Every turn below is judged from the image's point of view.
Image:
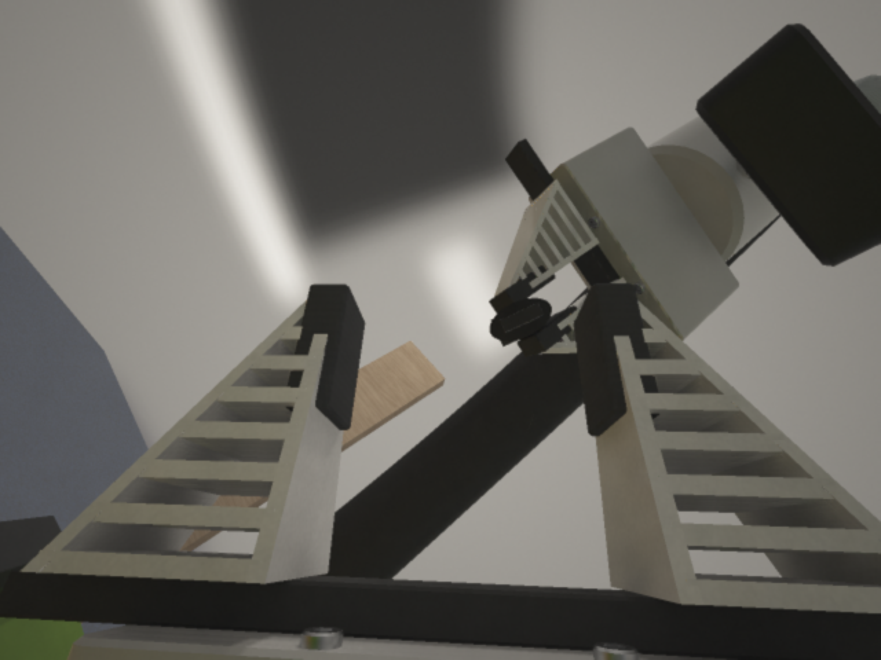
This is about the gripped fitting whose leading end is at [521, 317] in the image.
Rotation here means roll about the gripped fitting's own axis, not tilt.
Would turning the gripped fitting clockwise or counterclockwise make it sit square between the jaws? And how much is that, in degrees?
9 deg counterclockwise
